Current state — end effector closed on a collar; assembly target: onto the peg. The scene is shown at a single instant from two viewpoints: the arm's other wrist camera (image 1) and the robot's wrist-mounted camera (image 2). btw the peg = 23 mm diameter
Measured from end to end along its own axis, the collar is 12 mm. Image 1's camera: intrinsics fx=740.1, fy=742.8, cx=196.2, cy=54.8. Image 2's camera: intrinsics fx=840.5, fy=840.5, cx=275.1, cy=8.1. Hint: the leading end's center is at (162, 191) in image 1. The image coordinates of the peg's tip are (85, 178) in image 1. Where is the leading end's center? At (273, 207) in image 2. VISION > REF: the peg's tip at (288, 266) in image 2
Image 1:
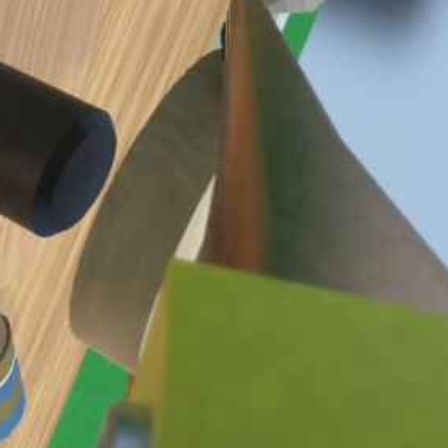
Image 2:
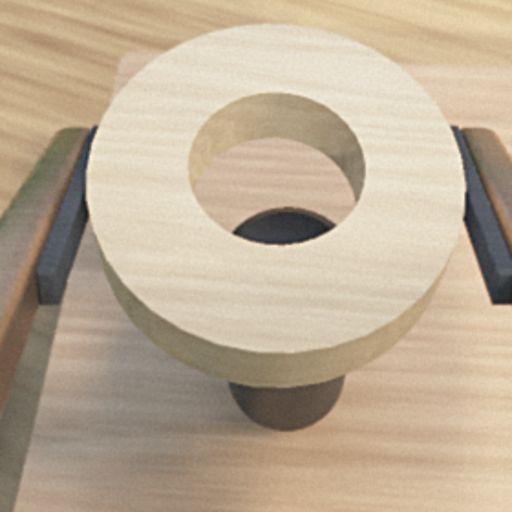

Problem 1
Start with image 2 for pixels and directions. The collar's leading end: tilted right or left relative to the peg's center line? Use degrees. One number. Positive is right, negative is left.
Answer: -2
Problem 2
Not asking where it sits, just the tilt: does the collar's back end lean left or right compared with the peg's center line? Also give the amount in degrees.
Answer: 2° right
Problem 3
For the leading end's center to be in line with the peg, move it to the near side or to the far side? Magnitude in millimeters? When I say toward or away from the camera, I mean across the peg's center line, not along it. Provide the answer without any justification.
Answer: 3.3 mm to the near side
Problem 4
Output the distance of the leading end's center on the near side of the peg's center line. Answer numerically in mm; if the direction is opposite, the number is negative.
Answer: -3.3
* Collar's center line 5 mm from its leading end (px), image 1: (188, 205)
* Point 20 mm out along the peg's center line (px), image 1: (189, 232)
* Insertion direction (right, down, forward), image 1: [-0.87, -0.37, 0.32]
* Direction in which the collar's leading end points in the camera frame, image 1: [-0.87, -0.40, 0.29]
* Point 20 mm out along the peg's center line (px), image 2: (290, 201)
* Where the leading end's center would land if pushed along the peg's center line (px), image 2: (274, 246)
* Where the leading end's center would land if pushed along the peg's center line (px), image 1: (98, 159)
